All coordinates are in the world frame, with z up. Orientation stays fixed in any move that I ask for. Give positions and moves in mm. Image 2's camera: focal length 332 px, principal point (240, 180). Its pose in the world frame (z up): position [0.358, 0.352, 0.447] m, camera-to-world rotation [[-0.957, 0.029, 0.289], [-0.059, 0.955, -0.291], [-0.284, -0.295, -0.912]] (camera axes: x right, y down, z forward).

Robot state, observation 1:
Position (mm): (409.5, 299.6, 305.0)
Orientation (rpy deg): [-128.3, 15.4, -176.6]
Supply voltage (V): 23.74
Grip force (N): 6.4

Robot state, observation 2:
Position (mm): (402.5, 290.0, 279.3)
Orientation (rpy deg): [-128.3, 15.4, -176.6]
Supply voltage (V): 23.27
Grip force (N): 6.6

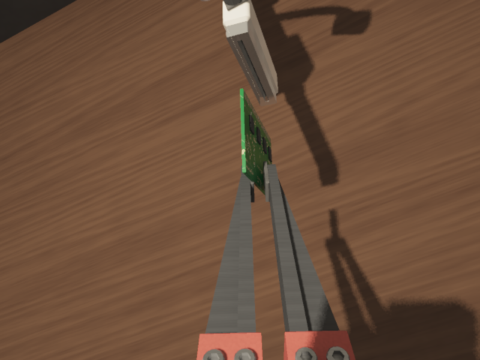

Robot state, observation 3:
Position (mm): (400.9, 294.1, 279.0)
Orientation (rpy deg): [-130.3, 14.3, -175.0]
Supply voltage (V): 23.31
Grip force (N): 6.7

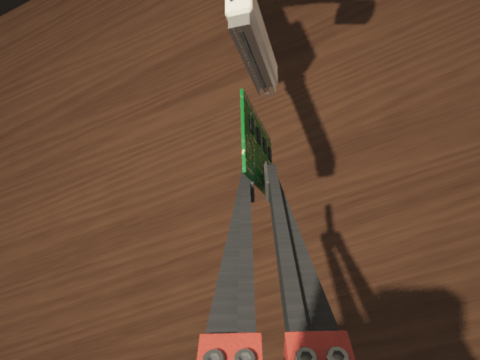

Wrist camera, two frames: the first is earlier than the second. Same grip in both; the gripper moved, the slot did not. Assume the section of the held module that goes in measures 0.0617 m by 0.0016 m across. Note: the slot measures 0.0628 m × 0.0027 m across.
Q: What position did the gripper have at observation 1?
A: (409.5, 299.6, 305.0)
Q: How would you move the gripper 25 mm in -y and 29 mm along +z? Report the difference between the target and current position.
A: (0.0, -25.0, 29.0)
